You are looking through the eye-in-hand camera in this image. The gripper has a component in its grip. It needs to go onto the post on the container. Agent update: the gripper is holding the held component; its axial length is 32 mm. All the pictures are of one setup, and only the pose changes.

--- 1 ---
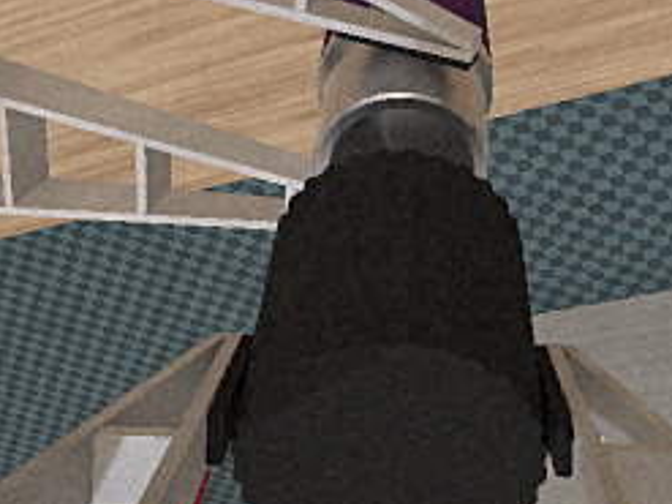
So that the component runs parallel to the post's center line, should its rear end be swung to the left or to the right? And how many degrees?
0 degrees

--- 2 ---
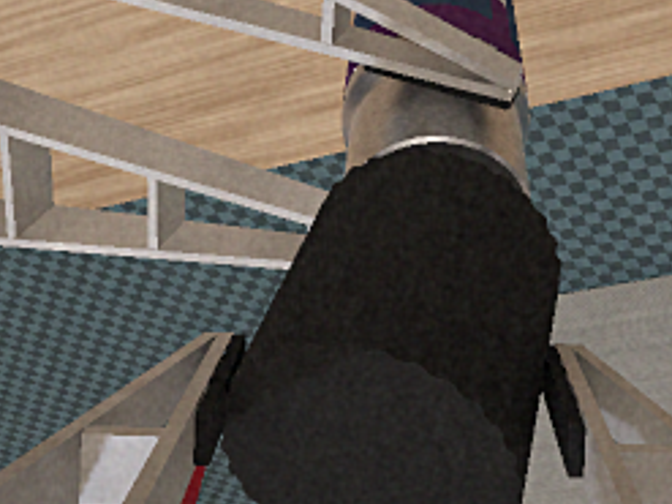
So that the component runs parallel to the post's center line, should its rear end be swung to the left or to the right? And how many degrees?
13 degrees right

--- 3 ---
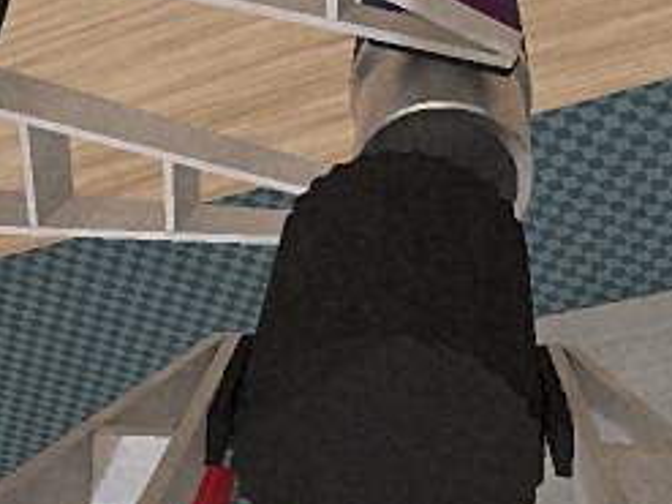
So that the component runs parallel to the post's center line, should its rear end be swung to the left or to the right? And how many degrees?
2 degrees right

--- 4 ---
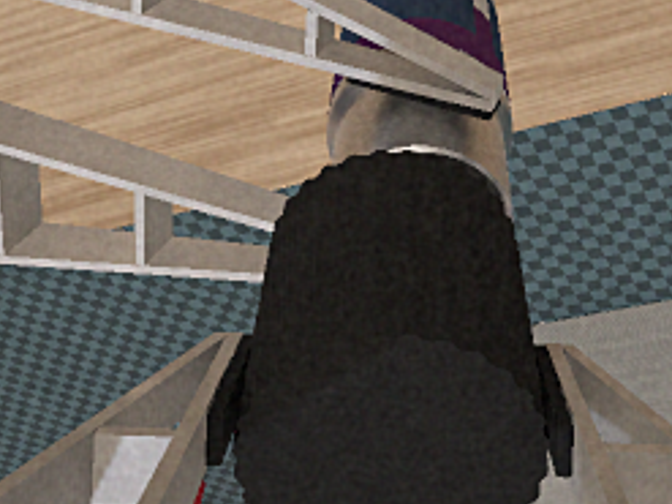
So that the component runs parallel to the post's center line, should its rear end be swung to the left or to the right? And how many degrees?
1 degree left

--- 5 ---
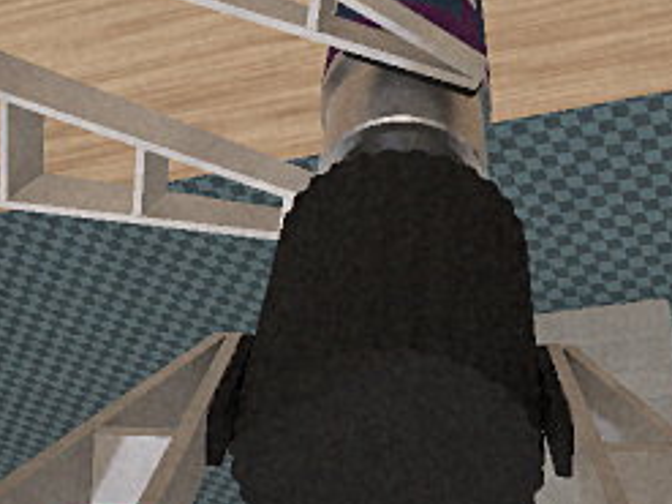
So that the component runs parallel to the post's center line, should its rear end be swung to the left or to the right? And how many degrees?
2 degrees right

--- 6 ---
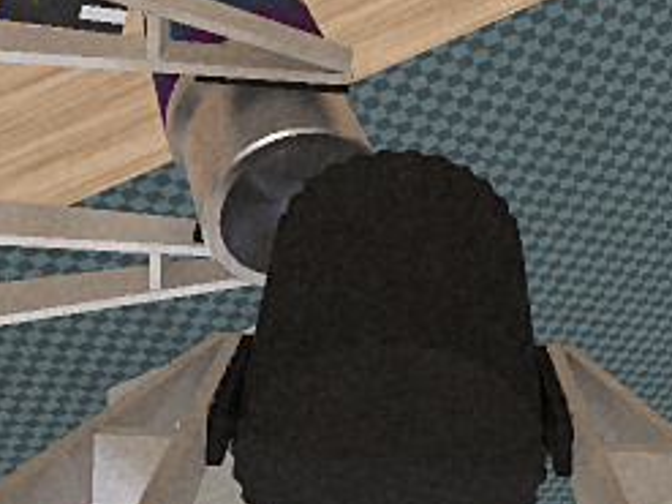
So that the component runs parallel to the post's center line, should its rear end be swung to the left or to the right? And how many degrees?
19 degrees right

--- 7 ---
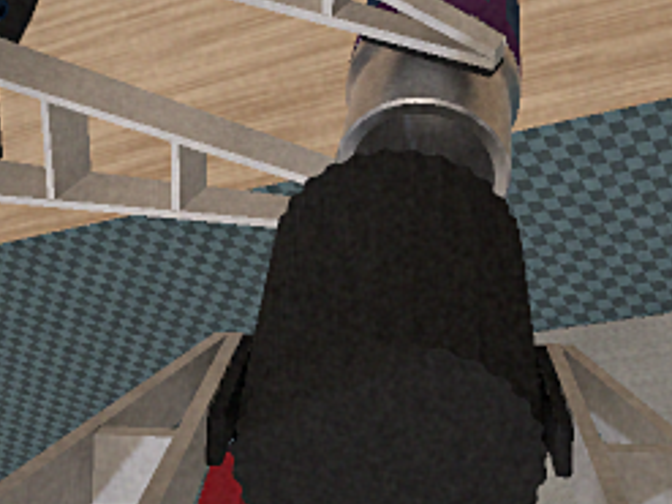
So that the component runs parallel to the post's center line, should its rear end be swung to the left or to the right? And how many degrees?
4 degrees left

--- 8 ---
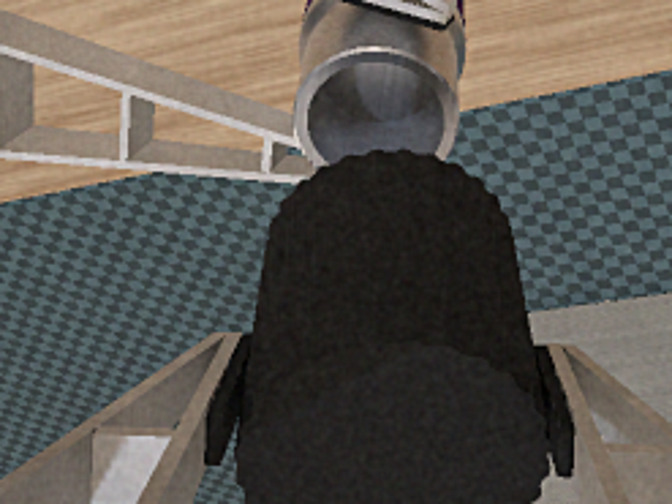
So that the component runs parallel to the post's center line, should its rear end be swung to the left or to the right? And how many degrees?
3 degrees left
